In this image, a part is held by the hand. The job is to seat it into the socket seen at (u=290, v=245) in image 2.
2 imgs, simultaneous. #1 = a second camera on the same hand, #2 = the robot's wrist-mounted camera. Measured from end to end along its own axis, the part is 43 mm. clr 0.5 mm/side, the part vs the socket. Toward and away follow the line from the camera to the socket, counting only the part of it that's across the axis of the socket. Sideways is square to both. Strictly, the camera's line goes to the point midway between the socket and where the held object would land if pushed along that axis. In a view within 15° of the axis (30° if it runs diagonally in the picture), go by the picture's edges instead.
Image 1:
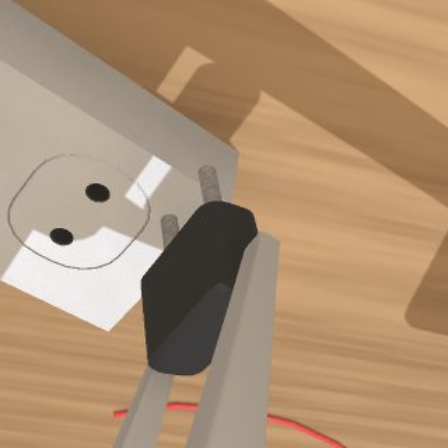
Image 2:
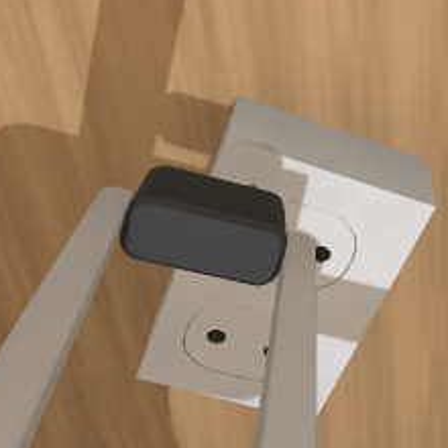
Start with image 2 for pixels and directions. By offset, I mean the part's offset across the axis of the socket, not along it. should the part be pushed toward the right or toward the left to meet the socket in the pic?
toward the right

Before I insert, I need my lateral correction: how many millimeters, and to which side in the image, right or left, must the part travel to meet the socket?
23.2 mm, right

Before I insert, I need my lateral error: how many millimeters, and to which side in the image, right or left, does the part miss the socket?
23.2 mm, left

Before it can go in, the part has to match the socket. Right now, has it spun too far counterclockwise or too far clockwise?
counterclockwise

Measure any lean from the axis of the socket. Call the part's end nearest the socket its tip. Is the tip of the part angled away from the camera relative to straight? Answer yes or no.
yes

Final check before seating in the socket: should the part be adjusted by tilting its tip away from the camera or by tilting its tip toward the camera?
It should be adjusted by tilting its tip 17° toward the camera.

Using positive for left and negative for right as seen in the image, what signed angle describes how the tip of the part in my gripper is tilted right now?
3°

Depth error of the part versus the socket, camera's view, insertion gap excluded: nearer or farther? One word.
nearer

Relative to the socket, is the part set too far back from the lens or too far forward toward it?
Too far forward toward the lens, 21.2 mm.
